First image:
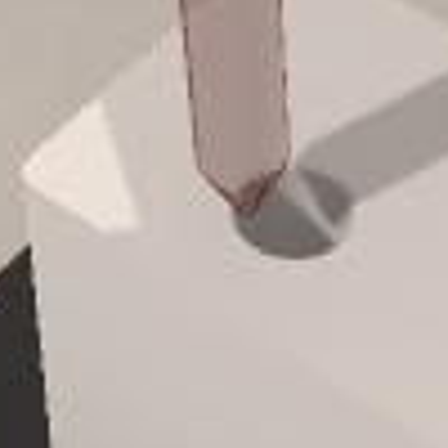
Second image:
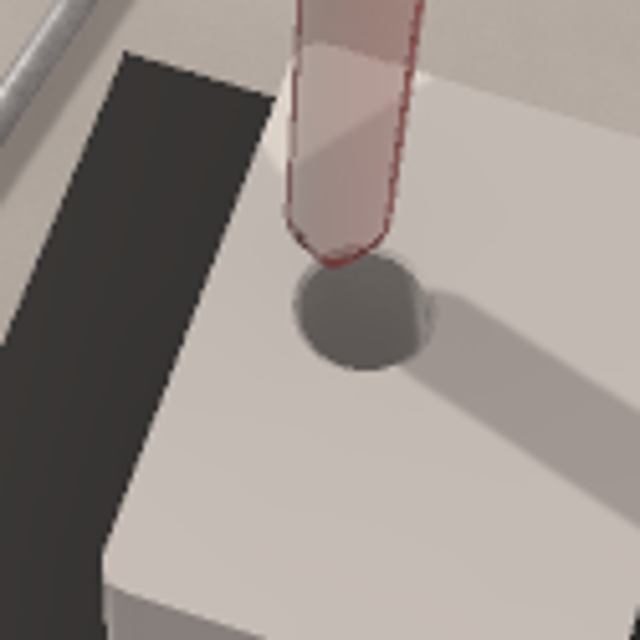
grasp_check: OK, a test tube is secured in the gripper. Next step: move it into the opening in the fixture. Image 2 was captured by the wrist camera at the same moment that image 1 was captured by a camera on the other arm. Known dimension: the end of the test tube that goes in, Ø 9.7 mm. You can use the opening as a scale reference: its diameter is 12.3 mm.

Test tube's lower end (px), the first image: [246, 207]
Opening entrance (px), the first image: [294, 208]
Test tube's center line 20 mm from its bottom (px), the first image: [236, 79]
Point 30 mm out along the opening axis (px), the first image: [297, 9]
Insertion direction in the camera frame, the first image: [0.01, 0.71, 0.70]
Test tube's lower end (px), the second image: [333, 258]
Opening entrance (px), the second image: [364, 308]
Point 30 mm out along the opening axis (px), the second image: [400, 152]
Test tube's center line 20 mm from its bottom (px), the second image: [345, 147]
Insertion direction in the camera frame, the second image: [-0.03, 0.39, 0.92]
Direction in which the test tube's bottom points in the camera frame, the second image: [0.00, 0.42, 0.91]
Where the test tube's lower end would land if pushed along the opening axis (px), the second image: [332, 267]
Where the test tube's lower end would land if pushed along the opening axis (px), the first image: [246, 218]
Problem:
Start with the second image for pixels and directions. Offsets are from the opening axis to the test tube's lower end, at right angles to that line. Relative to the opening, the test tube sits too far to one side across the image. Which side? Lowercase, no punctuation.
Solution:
left
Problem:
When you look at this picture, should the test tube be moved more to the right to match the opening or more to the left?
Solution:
right
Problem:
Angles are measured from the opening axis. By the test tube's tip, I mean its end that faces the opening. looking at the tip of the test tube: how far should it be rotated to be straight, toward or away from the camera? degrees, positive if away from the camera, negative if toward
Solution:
+2°
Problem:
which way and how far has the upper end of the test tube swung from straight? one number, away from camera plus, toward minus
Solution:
+2°
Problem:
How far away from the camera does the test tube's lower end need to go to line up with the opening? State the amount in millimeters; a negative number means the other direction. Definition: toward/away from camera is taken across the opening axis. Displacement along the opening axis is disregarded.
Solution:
-4
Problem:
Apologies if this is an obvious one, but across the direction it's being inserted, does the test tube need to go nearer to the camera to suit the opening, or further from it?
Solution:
nearer
